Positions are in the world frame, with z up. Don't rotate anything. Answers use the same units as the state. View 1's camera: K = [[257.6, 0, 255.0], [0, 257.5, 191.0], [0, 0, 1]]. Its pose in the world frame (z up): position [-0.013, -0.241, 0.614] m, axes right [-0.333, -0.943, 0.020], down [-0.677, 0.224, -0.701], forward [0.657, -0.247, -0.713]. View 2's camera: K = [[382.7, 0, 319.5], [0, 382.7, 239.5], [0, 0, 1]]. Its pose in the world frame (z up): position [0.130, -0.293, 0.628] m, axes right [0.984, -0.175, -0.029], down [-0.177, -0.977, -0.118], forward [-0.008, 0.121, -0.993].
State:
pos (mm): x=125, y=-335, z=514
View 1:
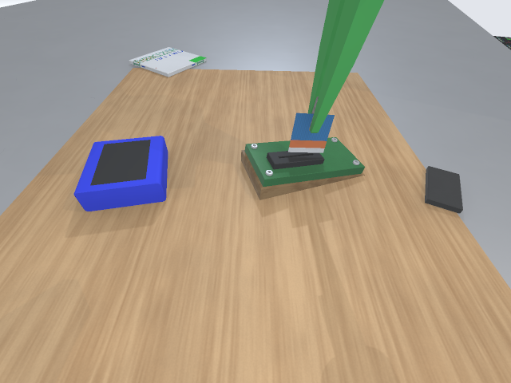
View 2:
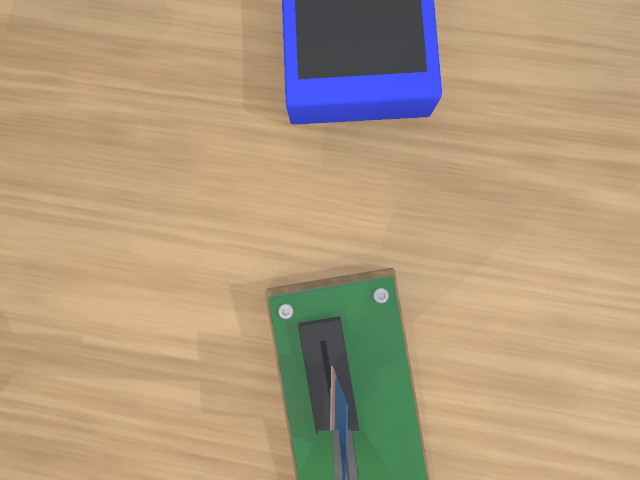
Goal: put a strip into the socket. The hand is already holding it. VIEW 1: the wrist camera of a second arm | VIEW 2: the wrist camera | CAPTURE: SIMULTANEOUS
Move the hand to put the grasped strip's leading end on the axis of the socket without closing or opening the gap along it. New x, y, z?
x=126, y=-328, z=515
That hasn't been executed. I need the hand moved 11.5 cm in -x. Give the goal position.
x=10, y=-335, z=514
